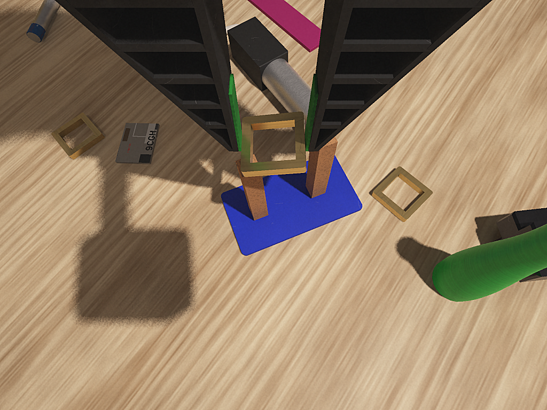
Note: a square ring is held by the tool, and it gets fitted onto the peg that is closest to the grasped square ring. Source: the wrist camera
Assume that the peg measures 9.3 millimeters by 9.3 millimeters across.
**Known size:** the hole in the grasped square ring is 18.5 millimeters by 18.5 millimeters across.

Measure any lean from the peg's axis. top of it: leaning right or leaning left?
left
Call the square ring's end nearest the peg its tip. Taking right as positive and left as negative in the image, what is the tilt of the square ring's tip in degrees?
6.6°
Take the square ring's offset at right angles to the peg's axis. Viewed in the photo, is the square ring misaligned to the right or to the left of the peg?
Right
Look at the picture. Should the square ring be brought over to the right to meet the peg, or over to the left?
left
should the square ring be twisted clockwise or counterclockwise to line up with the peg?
counterclockwise
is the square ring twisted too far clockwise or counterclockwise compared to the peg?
clockwise
